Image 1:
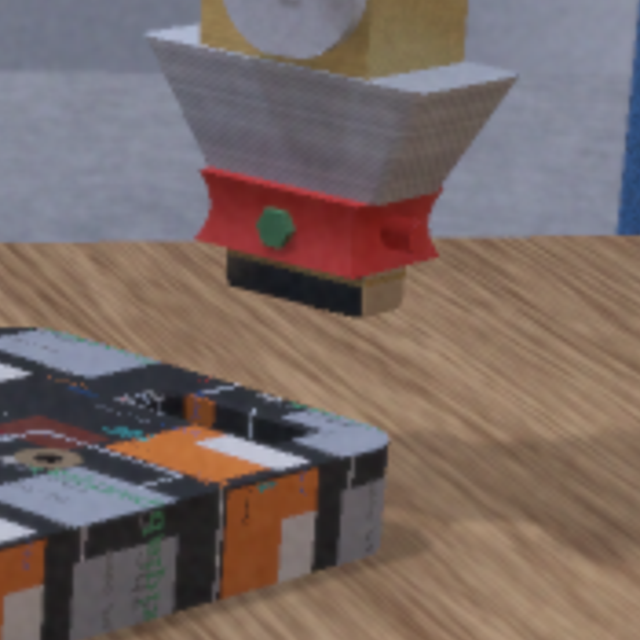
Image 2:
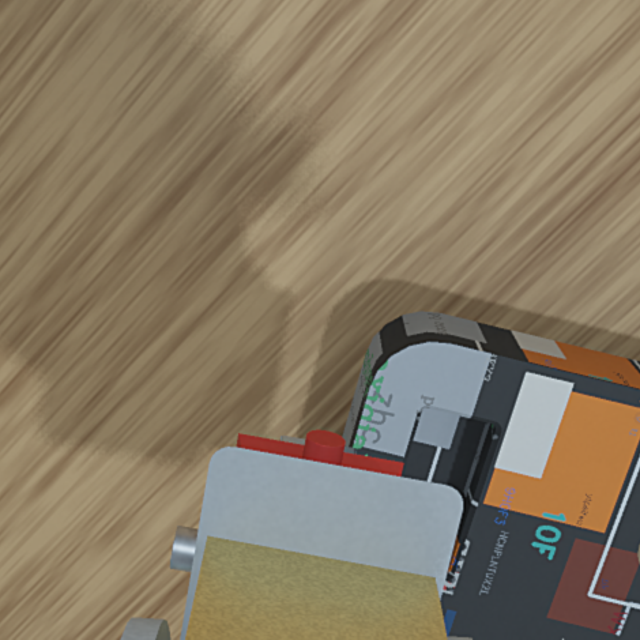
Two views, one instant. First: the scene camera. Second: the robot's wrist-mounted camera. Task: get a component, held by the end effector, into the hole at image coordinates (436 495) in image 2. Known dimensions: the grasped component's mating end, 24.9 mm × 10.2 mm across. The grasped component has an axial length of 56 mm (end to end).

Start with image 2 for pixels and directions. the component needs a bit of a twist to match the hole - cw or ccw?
cw
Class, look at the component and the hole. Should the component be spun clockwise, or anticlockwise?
clockwise
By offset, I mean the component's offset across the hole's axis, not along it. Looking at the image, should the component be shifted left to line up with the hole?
No
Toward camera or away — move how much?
5 mm away from the camera.
